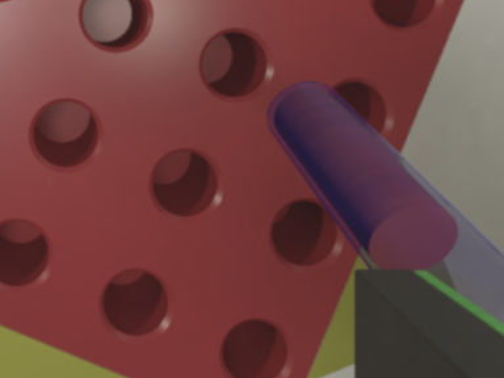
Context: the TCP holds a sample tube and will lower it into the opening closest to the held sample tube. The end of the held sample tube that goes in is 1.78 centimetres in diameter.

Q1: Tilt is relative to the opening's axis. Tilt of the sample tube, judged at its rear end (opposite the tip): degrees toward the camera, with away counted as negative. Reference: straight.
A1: -8.0°
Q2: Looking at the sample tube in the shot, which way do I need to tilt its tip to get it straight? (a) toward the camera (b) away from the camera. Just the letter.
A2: b
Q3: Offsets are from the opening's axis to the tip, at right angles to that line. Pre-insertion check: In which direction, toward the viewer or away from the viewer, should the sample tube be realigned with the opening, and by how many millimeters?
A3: Toward the viewer, 4 mm
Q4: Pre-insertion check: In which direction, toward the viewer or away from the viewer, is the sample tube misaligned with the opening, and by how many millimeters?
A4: Away from the viewer, 4 mm
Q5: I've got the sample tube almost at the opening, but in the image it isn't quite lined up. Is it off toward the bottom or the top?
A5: bottom
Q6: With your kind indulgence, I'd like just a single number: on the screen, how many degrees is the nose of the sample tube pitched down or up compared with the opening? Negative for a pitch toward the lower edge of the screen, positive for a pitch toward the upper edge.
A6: +19.2°
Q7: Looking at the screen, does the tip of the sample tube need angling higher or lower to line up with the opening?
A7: Lower
